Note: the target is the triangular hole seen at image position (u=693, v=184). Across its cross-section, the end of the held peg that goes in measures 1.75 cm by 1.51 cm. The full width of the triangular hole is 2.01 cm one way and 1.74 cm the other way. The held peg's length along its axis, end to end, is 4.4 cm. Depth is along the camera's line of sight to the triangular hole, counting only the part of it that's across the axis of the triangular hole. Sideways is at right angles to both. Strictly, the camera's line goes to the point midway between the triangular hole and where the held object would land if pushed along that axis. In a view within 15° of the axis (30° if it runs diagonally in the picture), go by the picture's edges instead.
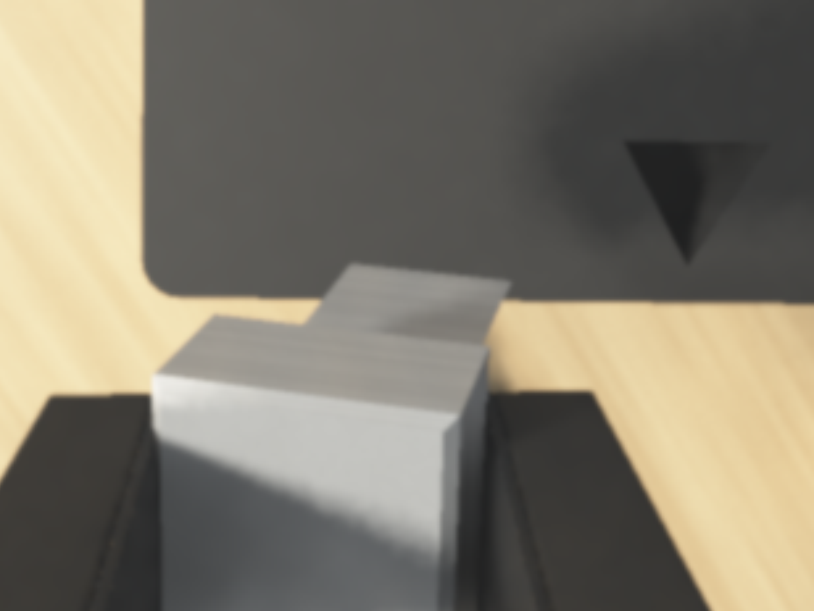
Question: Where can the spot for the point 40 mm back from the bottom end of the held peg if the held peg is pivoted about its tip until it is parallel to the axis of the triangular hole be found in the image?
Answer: [465, 522]
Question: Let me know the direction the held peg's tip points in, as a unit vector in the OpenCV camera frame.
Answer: [0.22, -0.17, 0.96]
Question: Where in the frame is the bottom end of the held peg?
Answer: [428, 317]
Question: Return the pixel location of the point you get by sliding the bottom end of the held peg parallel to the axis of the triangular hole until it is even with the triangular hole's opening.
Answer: [411, 220]
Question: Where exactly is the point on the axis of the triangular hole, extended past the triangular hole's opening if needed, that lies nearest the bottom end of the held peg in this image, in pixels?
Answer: [775, 271]
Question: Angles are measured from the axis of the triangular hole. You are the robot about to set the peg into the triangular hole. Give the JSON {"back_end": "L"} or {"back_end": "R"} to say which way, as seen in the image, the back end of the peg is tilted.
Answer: {"back_end": "L"}
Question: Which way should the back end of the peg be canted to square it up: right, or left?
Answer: It should be canted right.
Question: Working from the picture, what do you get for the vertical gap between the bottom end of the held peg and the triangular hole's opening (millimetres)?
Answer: 32.6 mm
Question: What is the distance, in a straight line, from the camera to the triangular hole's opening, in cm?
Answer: 17.7 cm
